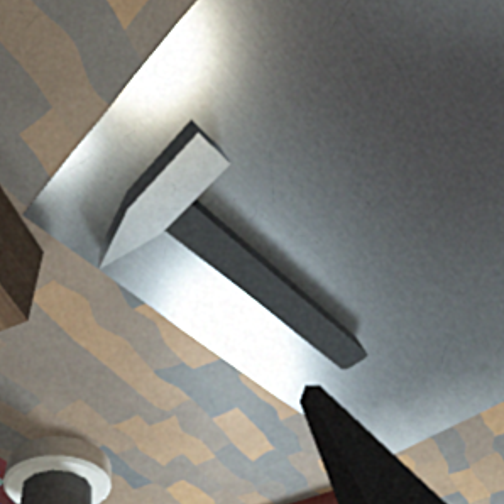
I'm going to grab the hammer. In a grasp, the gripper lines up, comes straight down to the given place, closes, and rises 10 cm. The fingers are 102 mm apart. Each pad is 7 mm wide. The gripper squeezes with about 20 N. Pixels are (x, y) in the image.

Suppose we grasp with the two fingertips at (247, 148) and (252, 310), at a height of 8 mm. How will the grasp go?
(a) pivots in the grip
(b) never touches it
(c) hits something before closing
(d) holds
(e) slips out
a
